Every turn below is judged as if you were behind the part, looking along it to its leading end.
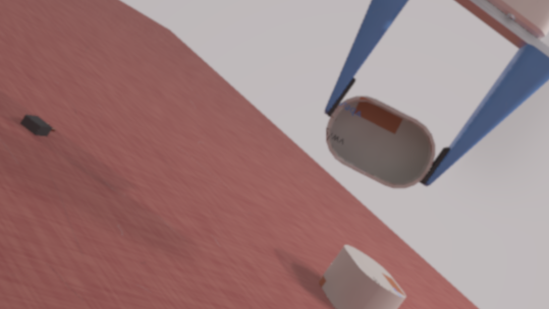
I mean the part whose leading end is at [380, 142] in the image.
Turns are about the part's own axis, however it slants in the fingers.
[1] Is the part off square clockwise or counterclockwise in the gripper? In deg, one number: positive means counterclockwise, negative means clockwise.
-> -9
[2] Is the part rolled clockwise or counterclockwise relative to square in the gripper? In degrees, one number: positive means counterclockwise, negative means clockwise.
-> -9
